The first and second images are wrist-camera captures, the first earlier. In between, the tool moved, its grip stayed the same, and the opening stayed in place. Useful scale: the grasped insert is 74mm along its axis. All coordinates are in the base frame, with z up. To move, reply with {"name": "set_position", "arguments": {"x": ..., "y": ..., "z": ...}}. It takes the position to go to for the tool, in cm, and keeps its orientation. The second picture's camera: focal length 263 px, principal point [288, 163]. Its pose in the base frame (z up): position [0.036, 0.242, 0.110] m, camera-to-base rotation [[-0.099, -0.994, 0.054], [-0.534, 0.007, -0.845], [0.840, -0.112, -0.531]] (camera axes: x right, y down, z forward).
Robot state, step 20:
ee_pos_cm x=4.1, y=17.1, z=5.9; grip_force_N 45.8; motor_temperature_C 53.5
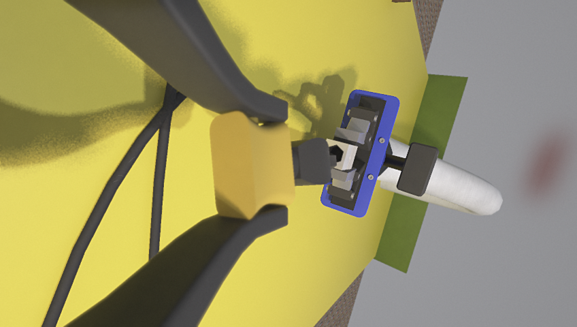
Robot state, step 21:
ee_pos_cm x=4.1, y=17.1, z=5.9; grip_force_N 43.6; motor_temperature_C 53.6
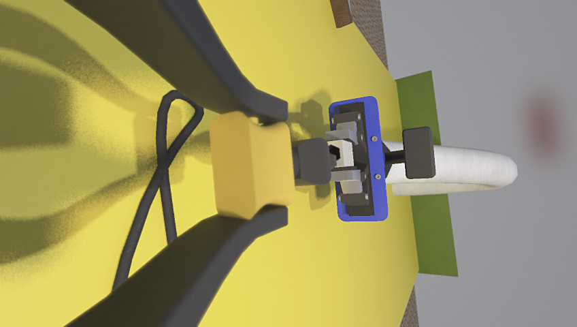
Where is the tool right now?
x=4.1, y=17.1, z=5.9
